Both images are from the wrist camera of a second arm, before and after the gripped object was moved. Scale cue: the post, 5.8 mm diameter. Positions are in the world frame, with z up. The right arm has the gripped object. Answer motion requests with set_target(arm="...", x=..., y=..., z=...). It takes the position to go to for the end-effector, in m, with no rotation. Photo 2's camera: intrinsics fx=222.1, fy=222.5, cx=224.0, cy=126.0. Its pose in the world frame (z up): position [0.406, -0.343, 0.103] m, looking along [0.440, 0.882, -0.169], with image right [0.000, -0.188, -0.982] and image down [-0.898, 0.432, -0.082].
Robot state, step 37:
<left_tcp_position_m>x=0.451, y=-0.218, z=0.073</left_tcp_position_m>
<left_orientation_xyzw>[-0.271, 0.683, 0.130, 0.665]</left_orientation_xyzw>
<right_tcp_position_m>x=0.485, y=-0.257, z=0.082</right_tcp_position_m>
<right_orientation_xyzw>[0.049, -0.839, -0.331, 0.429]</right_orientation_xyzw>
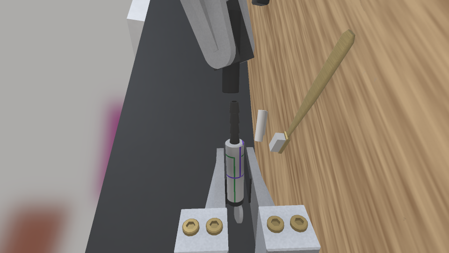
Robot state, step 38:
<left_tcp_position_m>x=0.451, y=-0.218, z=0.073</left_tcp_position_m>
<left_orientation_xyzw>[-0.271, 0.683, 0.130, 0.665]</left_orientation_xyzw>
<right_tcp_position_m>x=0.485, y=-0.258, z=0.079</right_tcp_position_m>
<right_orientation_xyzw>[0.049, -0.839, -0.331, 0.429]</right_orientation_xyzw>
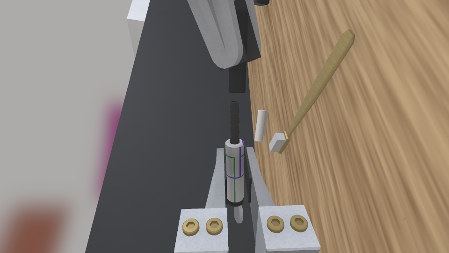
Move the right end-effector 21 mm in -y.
set_target(arm="right", x=0.485, y=-0.279, z=0.079)
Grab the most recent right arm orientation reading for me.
[0.049, -0.839, -0.331, 0.429]
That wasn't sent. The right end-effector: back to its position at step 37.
set_target(arm="right", x=0.485, y=-0.257, z=0.082)
